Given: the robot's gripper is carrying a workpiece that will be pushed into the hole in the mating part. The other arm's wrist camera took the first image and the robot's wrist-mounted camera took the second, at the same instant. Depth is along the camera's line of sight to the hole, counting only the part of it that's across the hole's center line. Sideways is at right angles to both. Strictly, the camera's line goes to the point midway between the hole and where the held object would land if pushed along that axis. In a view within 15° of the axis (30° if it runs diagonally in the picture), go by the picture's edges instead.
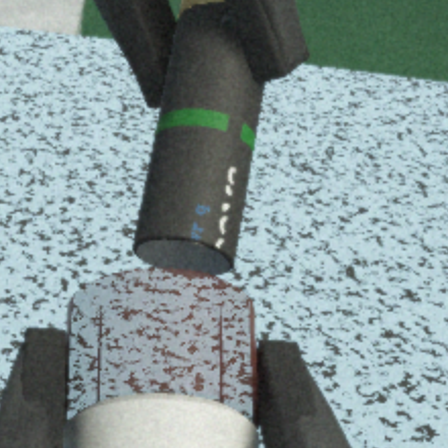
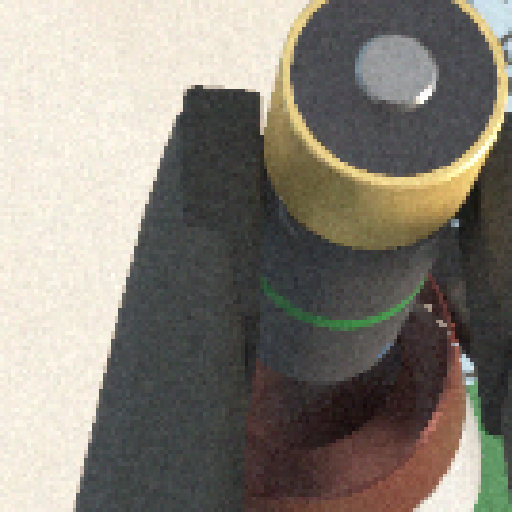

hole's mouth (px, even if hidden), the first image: (160, 311)
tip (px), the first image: (182, 258)
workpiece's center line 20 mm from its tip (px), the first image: (206, 130)
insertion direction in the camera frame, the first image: [-0.04, 0.88, -0.47]
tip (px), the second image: (317, 296)
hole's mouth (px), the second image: (303, 351)
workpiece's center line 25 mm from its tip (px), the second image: (350, 201)
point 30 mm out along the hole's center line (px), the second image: (252, 242)
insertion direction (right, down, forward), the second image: [0.18, 0.41, 0.89]
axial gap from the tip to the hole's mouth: 8.4 mm
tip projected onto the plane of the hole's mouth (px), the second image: (329, 325)
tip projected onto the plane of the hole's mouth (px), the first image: (182, 313)

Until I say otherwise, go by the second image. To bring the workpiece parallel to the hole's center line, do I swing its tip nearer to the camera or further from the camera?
nearer

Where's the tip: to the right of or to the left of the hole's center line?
right

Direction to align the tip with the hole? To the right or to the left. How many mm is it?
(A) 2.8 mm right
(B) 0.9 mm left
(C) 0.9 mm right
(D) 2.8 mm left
D

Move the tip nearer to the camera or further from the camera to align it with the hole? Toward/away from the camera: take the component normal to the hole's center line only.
nearer

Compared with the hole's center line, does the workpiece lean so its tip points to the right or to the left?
left

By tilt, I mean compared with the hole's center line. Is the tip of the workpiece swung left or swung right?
It's swung left.
